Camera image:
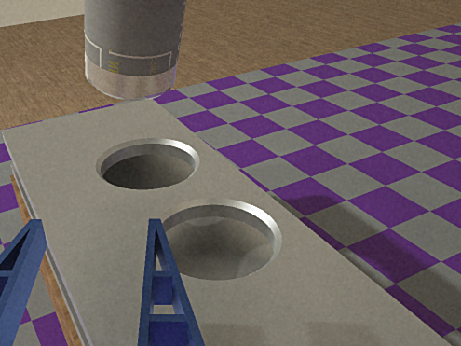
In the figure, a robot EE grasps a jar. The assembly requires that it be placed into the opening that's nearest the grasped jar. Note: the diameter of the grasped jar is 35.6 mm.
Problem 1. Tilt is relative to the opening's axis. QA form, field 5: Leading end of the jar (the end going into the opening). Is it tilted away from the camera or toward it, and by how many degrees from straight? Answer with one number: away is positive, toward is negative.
10°
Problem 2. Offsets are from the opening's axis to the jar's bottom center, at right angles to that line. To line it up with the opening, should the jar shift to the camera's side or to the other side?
the other side
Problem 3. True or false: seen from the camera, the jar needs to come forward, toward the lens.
False
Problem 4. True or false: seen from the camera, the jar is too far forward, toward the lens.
True
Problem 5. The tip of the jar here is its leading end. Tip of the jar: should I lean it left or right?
Right.
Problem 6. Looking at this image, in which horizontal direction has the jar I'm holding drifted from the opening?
To the left.
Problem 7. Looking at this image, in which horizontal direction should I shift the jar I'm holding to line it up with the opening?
To the right.
